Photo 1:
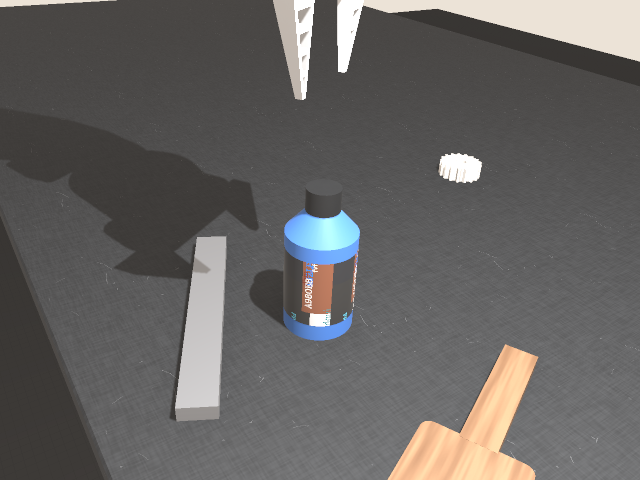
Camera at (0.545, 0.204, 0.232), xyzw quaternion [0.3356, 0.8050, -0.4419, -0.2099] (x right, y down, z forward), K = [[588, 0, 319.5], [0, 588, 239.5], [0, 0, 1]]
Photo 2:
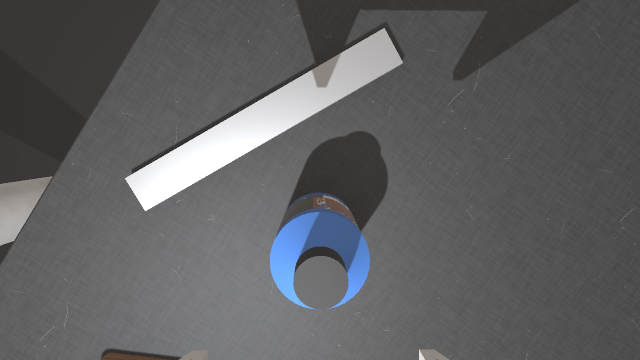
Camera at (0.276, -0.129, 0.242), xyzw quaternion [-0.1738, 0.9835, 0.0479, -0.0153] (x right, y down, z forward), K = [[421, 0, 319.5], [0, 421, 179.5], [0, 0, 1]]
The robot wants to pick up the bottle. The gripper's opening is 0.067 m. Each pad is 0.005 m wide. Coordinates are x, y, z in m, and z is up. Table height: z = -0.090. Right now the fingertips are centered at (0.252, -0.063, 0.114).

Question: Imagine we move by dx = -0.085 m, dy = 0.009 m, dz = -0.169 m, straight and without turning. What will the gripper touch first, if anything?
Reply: The bottle
